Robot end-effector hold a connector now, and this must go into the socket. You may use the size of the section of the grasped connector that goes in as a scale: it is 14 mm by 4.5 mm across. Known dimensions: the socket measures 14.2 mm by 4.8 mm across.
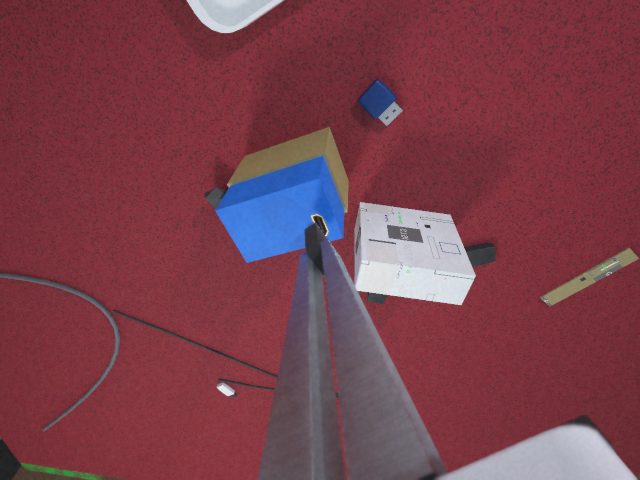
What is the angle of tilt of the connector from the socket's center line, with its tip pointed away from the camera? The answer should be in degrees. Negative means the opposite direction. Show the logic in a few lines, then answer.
If it were straight, the connector would be seen about 34° from end-on
It's seen about 22° from end-on
Its tail end leans 34 - 22 = 12° towards the camera, so its tip points away from the camera
Answer: 12
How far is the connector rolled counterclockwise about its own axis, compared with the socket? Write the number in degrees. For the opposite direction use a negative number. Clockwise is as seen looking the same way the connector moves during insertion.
12
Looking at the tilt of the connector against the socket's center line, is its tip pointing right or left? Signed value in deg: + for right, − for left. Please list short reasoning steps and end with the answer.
Tip at (317, 231)
30 mm back along its center line: (320, 255)
If it were straight, that would be at (312, 265)
The difference has a component of 6.0 px right
At about 2.05 px/mm, that's 6.0 / 2.05 = 2.9 mm
Its tail end leans asin(2.9 / 30) = 6° that way, so its tip points left
Answer: -6
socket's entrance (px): (320, 225)
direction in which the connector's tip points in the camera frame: [-0.05, -0.40, 0.92]
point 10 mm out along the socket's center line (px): (319, 235)
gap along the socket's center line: 7.3 mm
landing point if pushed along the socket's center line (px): (318, 224)
